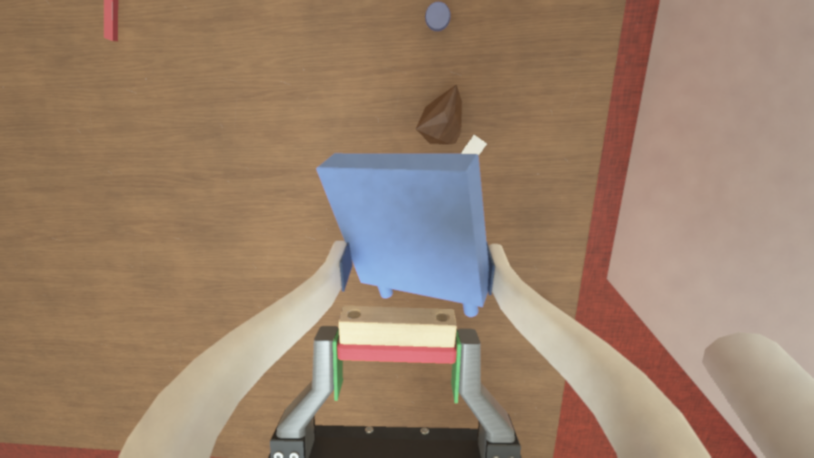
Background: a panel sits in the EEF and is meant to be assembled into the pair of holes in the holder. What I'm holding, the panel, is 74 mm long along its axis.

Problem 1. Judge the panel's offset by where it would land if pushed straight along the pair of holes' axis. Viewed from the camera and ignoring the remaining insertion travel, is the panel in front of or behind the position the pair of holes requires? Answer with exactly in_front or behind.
in_front
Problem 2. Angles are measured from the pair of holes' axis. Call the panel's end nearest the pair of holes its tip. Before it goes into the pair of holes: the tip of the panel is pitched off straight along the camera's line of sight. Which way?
Away from the lens
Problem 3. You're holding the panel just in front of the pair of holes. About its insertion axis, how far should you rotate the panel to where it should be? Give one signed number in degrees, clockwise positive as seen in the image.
-25°
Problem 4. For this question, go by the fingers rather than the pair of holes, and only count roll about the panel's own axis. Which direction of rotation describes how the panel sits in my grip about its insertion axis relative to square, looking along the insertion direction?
Clockwise
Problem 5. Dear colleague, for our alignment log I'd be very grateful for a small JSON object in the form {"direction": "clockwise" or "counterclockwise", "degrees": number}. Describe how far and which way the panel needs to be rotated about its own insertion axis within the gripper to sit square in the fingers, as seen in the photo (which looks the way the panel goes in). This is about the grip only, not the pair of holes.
{"direction": "counterclockwise", "degrees": 23}
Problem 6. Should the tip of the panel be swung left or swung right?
It should be swung left.
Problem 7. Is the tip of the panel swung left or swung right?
It's swung right.
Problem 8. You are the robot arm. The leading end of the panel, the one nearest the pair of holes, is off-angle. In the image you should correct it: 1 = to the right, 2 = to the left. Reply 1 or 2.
2
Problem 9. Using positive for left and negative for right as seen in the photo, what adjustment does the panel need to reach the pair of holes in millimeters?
+13 mm
